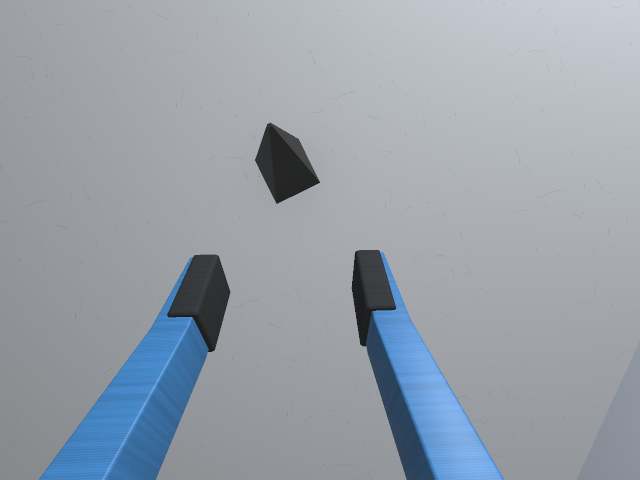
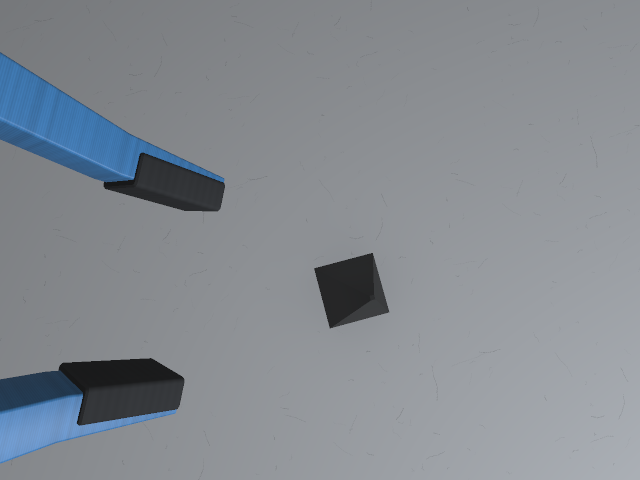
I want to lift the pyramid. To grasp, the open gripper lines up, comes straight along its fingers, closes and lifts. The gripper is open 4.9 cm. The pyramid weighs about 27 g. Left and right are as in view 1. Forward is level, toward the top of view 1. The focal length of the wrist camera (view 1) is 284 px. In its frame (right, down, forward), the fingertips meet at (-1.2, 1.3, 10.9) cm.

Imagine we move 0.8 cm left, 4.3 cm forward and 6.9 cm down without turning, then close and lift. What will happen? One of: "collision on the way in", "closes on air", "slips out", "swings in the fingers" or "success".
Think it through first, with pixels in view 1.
Open fingertips: (247, 192) and (325, 190)
Their height above the table: 1.4 cm
Way in: clear.
The fingers overlap it by 0.9 cm from their tips.
They meet a corner or a slope.
That's too steep for friction to hold.
Answer: slips out
